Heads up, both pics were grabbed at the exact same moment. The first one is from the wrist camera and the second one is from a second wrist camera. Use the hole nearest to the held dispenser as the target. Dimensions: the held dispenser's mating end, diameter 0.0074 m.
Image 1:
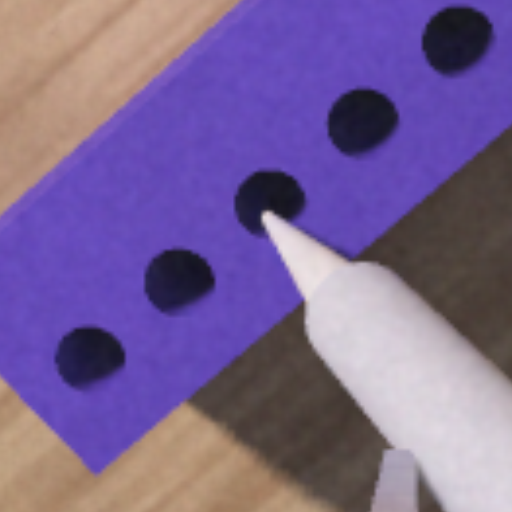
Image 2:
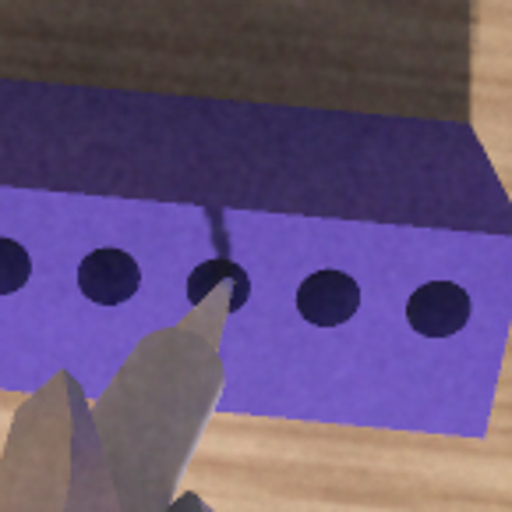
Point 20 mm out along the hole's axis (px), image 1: x=258, y=246
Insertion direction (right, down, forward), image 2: [0.07, -0.43, 0.90]
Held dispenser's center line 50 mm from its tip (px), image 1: x=382, y=340
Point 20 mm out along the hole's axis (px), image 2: x=224, y=360
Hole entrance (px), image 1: x=270, y=204
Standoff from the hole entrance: 0.3 mm
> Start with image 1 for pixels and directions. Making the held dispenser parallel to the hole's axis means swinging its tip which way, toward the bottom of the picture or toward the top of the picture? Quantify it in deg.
0°
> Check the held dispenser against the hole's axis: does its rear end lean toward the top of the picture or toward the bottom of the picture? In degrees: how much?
0°
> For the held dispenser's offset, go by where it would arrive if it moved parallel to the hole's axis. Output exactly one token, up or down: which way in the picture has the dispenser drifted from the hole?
down
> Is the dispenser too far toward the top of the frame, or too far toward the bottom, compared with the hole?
Too far toward the bottom
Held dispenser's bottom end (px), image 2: x=228, y=283
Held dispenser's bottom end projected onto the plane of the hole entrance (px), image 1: x=268, y=217
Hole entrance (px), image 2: x=218, y=287
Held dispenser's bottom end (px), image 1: x=268, y=217
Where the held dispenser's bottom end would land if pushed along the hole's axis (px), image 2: x=228, y=281
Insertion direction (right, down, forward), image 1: [0.00, -0.27, 0.96]
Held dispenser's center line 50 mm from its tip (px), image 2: x=162, y=398
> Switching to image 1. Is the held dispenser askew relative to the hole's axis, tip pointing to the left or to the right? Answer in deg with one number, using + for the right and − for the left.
-15
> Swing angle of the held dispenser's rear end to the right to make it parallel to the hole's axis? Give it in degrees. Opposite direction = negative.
-15
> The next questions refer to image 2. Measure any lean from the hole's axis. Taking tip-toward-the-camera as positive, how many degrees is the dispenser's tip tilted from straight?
-12 degrees
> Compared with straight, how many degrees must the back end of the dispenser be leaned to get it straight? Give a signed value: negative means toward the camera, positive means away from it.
+12°
